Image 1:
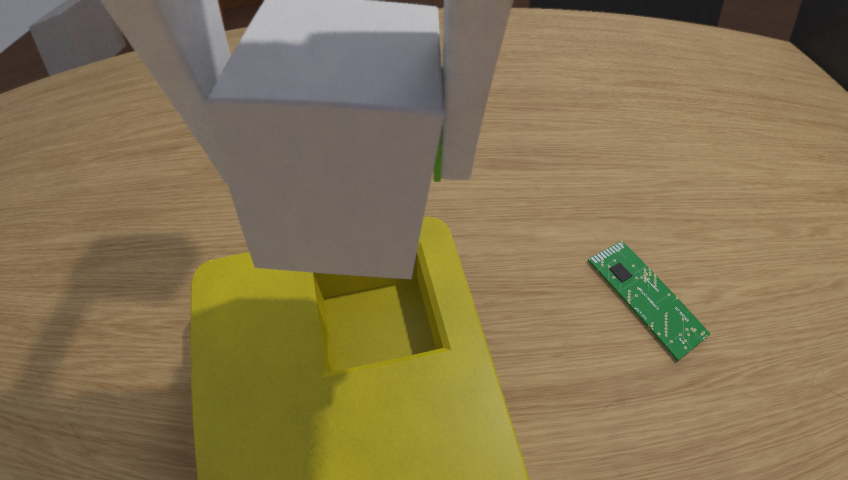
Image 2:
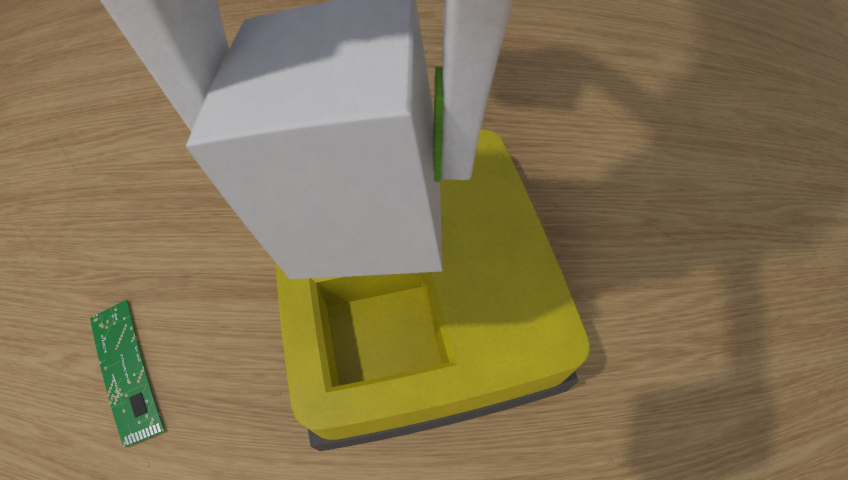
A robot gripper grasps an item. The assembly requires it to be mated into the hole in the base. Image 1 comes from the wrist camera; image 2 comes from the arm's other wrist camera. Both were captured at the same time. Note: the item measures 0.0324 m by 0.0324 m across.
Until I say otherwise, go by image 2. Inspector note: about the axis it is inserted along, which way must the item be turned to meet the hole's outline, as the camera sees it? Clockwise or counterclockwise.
counterclockwise

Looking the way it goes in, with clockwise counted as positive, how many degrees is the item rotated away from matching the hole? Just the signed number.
+13

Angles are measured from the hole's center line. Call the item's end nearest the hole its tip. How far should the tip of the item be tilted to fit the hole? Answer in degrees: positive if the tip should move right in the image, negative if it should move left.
-7°

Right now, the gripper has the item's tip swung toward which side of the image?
Right

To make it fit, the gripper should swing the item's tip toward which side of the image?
Left

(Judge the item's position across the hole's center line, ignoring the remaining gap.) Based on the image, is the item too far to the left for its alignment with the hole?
No

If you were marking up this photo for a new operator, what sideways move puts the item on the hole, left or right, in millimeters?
Left, 2.7 mm

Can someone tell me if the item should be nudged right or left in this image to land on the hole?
It should be nudged left.

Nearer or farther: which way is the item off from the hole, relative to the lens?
Farther
